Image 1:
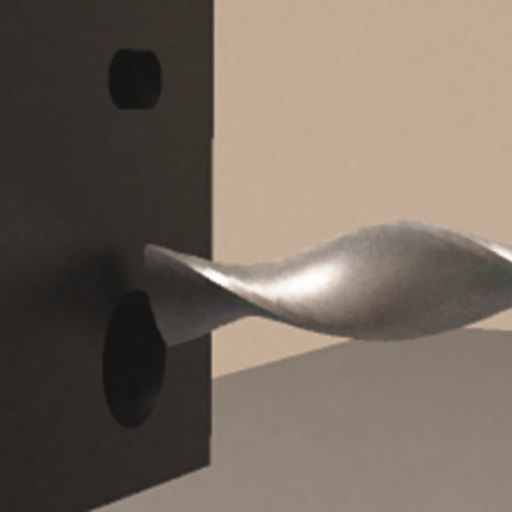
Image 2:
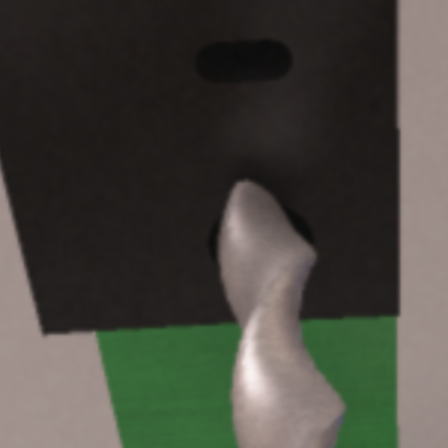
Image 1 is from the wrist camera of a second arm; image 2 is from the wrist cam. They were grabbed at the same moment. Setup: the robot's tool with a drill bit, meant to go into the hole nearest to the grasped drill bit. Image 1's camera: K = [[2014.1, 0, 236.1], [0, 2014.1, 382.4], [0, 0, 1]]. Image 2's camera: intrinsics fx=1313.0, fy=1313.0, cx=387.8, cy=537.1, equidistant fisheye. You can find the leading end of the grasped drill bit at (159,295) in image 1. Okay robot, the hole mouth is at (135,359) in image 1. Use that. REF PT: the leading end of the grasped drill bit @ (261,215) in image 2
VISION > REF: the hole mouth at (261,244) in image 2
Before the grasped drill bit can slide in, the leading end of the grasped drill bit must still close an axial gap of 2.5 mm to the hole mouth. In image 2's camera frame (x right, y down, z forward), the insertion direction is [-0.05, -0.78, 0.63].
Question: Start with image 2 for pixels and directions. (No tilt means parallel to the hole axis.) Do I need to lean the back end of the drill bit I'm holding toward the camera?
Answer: No.

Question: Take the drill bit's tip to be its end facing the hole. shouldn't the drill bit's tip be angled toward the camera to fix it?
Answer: yes

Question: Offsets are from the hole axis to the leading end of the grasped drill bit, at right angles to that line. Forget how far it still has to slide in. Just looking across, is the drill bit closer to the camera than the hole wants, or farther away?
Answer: closer

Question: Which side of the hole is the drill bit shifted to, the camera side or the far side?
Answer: The camera side, 7.0 mm.

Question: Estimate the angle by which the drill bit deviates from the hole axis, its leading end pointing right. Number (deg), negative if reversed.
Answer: -5

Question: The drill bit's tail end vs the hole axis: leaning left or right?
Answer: Right
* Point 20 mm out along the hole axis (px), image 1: (307,371)
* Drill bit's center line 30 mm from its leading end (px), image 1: (433,278)
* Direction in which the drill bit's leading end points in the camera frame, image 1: [-0.94, 0.04, 0.33]
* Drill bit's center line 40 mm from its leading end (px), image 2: (287,399)
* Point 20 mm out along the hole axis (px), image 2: (257,339)
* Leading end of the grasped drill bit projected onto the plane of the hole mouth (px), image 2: (262,204)
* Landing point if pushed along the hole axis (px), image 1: (138,294)

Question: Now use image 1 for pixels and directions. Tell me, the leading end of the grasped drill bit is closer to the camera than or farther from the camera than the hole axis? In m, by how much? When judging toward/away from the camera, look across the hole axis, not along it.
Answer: Closer, 0.0002 m
